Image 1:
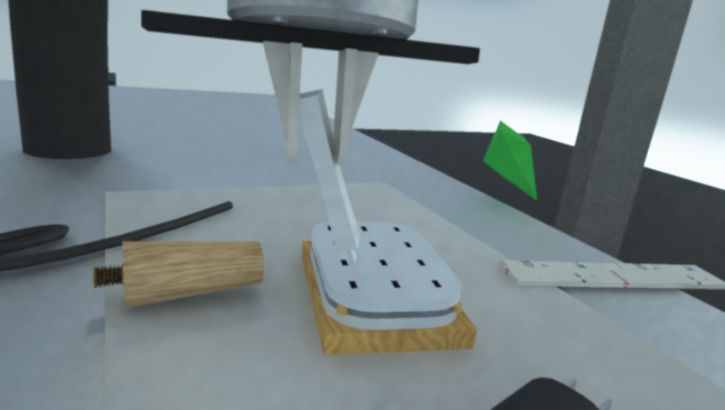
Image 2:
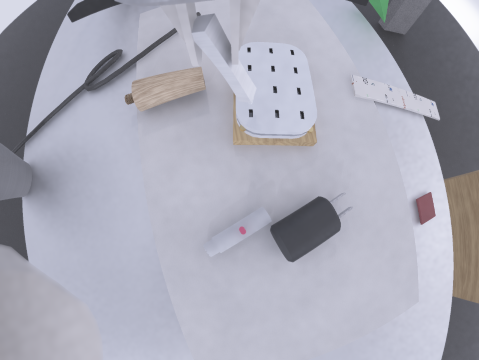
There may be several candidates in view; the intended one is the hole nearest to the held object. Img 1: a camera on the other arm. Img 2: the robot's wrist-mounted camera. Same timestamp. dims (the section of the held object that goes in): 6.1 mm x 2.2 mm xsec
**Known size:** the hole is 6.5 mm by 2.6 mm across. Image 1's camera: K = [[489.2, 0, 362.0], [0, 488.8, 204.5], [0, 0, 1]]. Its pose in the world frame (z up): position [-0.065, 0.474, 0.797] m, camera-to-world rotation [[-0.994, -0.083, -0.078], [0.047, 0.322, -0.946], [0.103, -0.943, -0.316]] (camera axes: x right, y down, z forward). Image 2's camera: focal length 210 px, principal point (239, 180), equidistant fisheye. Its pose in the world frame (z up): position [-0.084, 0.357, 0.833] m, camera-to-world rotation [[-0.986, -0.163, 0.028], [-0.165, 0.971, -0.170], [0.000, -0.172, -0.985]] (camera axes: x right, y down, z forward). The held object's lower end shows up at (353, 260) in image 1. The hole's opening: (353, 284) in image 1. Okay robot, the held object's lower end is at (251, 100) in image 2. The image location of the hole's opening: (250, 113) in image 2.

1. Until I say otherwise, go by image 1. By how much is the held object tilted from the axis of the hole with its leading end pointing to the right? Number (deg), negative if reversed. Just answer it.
19

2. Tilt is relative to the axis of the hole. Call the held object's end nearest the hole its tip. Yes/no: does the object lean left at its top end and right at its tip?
yes

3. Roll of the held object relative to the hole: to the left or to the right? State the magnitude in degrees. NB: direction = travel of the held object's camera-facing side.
Unclear from this view: somewhere between 28 deg left and 4 deg right. I'd look again from closer, or from another side.

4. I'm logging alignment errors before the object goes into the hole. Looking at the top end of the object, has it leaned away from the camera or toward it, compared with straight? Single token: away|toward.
toward

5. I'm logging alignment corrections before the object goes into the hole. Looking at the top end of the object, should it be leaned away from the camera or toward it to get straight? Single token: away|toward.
away

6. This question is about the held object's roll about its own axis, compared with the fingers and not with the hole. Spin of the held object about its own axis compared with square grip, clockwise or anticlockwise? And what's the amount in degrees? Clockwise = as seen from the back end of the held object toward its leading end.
Unclear from this view: probably between 32 deg clockwise and 1 deg anticlockwise. A closer look or another angle would help.

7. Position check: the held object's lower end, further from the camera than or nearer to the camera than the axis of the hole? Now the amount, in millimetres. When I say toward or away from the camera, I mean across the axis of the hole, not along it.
Further, 5 mm

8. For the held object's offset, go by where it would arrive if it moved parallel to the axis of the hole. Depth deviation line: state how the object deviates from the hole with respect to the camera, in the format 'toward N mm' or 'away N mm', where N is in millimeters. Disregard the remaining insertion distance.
away 5 mm

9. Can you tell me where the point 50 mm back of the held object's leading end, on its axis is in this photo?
(324, 153)

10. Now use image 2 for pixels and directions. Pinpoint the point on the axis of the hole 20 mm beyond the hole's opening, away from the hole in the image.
(252, 98)

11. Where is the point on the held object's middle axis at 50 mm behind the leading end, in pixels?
(223, 55)

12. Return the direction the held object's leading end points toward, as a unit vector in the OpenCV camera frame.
[0.33, 0.14, 0.93]

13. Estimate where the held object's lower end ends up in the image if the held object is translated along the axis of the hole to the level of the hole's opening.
(250, 107)

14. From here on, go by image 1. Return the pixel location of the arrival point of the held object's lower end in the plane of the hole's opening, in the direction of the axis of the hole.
(351, 279)

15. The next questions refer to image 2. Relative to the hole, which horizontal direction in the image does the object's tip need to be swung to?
Left

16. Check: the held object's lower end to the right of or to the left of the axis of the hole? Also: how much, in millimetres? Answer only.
0 mm
